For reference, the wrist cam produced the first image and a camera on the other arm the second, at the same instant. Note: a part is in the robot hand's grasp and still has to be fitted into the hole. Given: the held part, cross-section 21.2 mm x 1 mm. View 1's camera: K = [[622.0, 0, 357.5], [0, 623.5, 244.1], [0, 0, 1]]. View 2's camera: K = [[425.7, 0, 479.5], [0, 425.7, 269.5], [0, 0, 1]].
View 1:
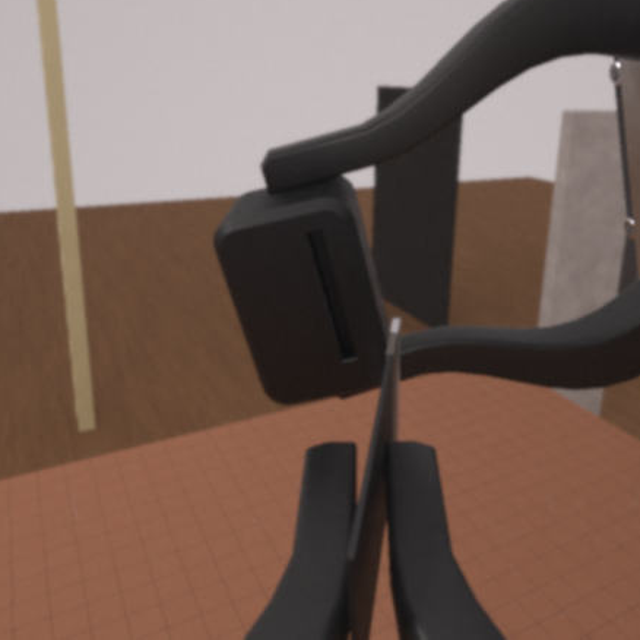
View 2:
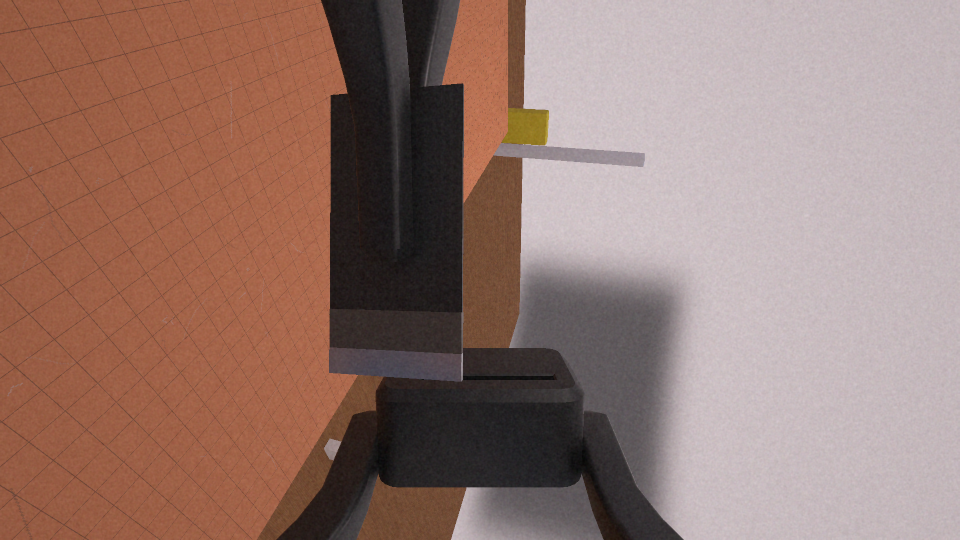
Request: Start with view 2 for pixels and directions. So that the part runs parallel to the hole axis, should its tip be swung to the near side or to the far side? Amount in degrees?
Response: Far side, 8.4°
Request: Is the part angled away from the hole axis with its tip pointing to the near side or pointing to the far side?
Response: Near side
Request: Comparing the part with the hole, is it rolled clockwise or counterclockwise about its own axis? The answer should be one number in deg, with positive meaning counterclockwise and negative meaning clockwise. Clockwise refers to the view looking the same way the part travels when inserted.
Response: -12.4
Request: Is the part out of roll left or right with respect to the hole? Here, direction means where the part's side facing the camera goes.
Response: Left
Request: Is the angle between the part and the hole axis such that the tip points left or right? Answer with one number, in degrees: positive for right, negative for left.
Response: -1.1
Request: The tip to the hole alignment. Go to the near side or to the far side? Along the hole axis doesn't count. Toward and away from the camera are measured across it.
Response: Far side
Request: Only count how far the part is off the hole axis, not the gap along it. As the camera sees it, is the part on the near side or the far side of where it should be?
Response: the near side
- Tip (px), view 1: (396, 378)
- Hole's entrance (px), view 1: (332, 298)
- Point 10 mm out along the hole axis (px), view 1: (329, 329)
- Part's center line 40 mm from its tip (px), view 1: (358, 611)
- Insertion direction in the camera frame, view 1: [0.01, -0.36, 0.93]
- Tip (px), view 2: (394, 376)
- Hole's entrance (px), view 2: (487, 376)
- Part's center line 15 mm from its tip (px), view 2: (394, 277)
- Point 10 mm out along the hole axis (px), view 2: (488, 319)
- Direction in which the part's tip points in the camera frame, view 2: [-0.01, 1.00, 0.01]
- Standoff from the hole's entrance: 3 mm
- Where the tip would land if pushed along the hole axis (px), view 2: (394, 394)
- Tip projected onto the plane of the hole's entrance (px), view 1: (395, 367)
